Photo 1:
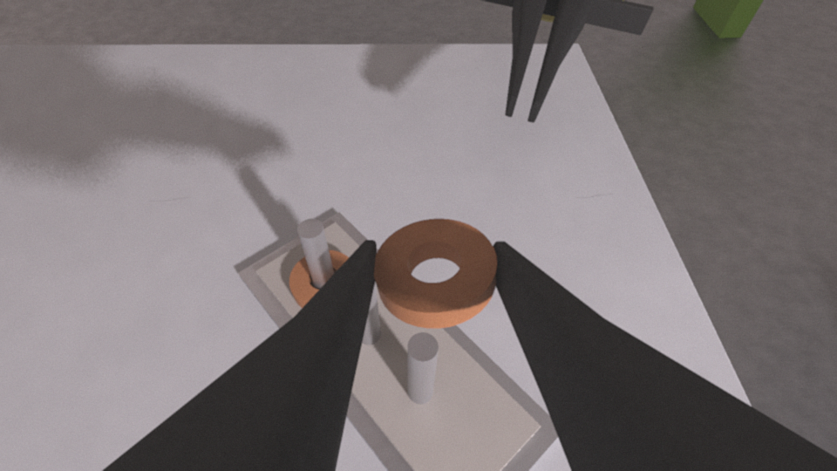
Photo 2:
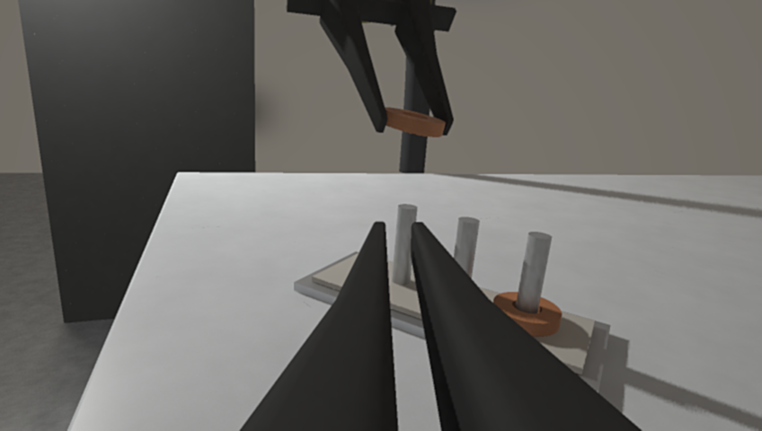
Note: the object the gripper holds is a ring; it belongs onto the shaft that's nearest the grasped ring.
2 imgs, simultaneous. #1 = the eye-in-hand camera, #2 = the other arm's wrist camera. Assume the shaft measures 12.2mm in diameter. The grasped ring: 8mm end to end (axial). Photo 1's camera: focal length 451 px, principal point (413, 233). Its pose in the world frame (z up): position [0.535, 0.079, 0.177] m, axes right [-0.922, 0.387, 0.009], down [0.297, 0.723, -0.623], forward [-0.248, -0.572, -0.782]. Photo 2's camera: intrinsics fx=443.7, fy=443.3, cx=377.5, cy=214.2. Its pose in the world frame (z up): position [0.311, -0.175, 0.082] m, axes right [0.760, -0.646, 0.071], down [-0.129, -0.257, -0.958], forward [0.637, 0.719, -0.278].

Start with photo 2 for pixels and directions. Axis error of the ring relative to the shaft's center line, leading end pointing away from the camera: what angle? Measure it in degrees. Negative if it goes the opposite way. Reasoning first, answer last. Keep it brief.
If it were straight, the ring would be seen about 85° from end-on
It's seen about 82° from end-on
Its upper end leans 85 - 82 = 3° nearer to the camera, so its leading end points further from the camera
Answer: 3

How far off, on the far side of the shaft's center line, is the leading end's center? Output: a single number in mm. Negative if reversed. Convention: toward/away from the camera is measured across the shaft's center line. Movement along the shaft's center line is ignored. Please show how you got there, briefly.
Photo 2: leading end at (411, 128), shaft at (407, 206)
Photo 1: leading end at (436, 278), shaft at (422, 346)
Let g be the gap along the axis, d the offset away from photo 2's camera, and s the offset to the right in photo 2
s ≈ -2.4 mm
In photo 2 it looks 45.6 mm out along the axis: 0.97 g + 0.26 d = 45.6
In photo 1 it looks 20.9 mm out along the axis: 0.42 g - 0.86 d + 0.29 s = 20.9
Solving: g = 47.5 mm, d = -1.9 mm
Answer: -1.9

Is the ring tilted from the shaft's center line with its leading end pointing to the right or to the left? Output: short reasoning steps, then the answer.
Leading end at (411, 128)
10 mm back along its center line: (415, 111)
If it were straight, that would be at (412, 111)
The difference has a component of 2.7 px to the right
At about 1.73 px/mm, that's 2.7 / 1.73 = 1.6 mm
Its upper end leans asin(1.6 / 10) = 9° that way, so its leading end points to the left
Answer: left

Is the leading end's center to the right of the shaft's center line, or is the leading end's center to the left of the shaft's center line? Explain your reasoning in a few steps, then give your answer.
Leading end at (411, 128), shaft at (407, 206)
Gap along the axis ≈ 47.7 mm
Pushed straight on, it lands at (403, 207)
Its miss has a component of 3.8 px to the left
Scale that way ≈ 1.62 px/mm
Offset = 3.8 / 1.62 = 2.3 mm
Answer: left
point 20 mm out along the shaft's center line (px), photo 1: (424, 322)
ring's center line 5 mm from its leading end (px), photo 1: (434, 267)
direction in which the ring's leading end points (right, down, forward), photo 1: [0.11, 0.70, 0.71]
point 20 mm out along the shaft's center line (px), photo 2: (410, 174)
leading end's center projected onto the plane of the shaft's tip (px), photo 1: (430, 344)

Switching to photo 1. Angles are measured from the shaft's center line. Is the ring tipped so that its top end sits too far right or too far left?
left

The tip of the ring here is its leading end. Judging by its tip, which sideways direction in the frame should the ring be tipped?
Left

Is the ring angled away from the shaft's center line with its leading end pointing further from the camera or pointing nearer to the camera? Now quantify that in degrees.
nearer, 5°

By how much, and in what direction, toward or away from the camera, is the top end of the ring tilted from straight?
5° away from the camera
